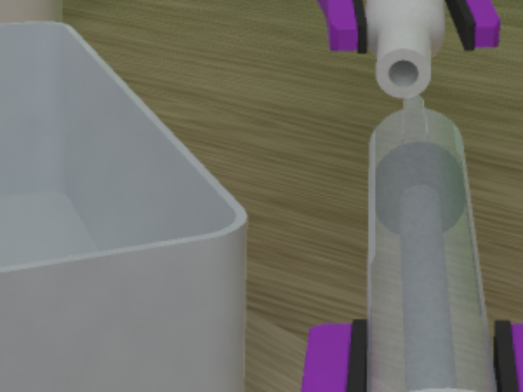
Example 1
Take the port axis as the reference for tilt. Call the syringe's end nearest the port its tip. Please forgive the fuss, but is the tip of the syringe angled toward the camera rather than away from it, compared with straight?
Yes
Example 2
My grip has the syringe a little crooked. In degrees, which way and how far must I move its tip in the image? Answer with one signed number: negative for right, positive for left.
-2°
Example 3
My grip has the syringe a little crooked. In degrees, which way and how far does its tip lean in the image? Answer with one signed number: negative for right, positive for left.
2°
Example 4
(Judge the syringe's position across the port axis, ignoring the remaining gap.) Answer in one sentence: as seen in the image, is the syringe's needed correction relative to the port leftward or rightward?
Its needed correction is leftward.
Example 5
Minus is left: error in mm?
2 mm
